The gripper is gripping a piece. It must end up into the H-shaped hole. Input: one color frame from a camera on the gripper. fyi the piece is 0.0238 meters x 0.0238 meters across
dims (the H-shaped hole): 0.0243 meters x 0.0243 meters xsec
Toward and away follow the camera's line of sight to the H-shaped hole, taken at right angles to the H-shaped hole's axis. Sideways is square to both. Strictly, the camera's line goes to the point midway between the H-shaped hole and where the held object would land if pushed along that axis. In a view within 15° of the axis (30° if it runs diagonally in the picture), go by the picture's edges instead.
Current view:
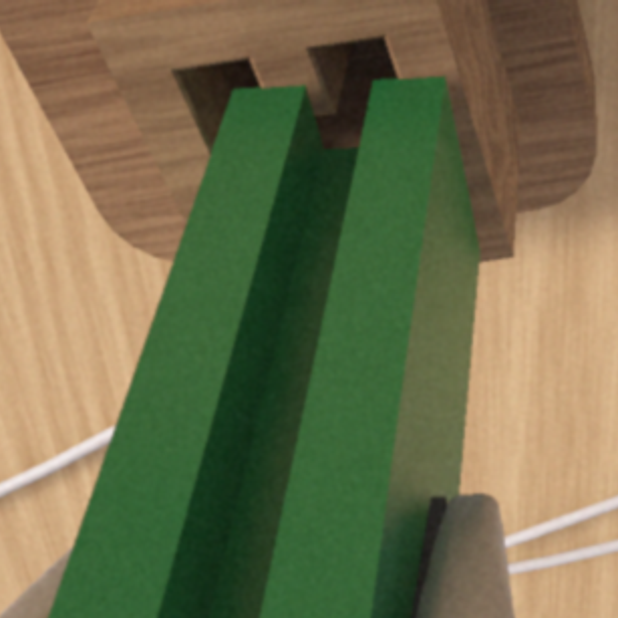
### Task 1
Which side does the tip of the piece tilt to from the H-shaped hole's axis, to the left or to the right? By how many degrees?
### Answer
0°

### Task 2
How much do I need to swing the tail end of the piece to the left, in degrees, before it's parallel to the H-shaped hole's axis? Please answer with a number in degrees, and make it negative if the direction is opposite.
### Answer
0

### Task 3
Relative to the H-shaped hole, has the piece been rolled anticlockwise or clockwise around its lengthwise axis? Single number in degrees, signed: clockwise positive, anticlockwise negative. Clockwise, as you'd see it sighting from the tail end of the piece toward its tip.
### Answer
6

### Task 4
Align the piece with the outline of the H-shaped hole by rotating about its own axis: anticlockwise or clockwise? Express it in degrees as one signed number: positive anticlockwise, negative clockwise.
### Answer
6

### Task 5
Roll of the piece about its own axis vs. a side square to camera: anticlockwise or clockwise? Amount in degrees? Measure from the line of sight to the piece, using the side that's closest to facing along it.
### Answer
22° anticlockwise

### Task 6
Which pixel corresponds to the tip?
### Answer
x=364, y=171

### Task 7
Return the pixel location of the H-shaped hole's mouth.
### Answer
x=317, y=149

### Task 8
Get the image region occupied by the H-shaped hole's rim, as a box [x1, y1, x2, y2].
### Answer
[185, 38, 439, 249]

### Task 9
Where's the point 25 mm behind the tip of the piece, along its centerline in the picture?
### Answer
x=339, y=295

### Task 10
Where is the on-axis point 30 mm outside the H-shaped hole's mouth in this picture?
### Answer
x=279, y=299

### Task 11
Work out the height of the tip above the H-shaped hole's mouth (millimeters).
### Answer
2.5

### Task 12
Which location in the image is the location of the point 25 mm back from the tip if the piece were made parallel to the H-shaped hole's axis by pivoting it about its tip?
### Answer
x=339, y=295

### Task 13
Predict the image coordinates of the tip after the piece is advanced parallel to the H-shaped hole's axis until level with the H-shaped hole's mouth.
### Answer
x=366, y=160
